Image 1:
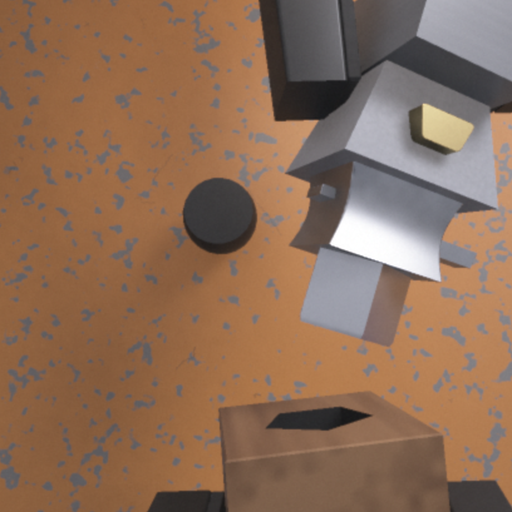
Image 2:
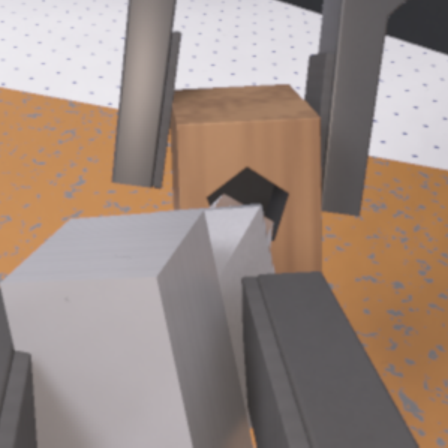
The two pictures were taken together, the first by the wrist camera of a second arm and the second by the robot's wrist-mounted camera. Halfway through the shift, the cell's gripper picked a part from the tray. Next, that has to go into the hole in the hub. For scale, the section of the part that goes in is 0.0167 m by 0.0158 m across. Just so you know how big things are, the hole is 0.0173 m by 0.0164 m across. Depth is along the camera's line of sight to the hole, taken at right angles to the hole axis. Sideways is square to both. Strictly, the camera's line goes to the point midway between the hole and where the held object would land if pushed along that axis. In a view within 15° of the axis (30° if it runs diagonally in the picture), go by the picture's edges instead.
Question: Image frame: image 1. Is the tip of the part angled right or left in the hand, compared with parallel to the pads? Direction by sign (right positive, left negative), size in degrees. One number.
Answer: -21.4

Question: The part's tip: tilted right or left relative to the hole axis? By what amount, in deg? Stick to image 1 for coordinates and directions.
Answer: 21.1 deg left

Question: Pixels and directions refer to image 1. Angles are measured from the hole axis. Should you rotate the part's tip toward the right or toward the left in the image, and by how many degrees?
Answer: Toward the right, 21.1°

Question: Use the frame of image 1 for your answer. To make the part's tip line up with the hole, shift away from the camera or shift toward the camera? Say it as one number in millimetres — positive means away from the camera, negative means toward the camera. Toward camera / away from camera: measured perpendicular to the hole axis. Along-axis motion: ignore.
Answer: -1

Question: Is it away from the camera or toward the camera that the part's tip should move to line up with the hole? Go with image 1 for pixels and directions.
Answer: toward

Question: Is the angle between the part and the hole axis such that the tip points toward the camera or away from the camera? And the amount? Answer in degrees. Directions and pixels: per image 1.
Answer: 3.7 deg toward

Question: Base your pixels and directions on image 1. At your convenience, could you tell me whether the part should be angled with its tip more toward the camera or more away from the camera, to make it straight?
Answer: Away

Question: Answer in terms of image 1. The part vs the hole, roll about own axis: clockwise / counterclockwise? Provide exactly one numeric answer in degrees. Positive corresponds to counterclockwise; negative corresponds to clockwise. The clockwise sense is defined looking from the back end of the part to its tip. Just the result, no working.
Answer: 9.9
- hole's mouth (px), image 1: (317, 418)
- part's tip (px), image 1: (340, 332)
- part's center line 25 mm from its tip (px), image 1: (382, 187)
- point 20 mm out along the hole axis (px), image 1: (307, 293)
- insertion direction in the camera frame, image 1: [0.08, 0.99, -0.06]
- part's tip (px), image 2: (233, 237)
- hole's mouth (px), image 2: (248, 208)
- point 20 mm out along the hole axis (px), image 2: (266, 251)
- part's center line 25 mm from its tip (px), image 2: (197, 302)
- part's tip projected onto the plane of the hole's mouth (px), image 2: (224, 209)
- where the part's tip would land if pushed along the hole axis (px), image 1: (346, 414)
